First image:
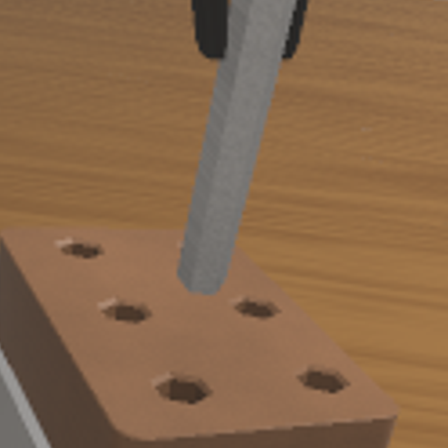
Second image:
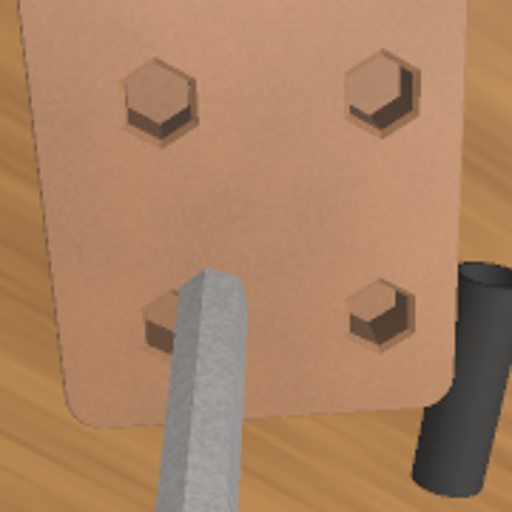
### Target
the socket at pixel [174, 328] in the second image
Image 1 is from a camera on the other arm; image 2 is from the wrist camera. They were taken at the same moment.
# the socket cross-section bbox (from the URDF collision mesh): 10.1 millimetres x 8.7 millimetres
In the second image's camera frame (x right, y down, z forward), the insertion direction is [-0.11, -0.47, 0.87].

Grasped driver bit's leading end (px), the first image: [200, 280]
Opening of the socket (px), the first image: [181, 387]
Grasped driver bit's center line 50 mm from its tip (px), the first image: [255, 37]
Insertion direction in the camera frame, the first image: [-0.20, 0.83, 0.52]
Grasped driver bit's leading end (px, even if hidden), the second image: [214, 293]
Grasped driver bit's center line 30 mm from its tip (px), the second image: [201, 457]
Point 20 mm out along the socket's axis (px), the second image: [177, 382]
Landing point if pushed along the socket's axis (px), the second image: [209, 254]
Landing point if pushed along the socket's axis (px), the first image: [188, 357]
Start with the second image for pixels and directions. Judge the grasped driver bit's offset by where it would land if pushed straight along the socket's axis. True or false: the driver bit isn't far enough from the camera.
True
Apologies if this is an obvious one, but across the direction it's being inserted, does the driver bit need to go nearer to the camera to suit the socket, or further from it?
further
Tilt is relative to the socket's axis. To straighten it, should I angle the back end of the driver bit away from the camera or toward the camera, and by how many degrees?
Toward the camera, 19 degrees
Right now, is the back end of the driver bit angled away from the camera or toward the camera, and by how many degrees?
Away from the camera, 19 degrees
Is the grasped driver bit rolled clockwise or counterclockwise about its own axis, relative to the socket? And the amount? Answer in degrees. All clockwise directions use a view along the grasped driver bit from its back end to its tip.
Counterclockwise, 12 degrees
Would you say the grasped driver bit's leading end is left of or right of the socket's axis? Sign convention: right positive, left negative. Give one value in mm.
5.9
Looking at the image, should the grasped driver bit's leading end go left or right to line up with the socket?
Left
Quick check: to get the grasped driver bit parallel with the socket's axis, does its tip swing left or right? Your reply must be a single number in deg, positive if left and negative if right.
7
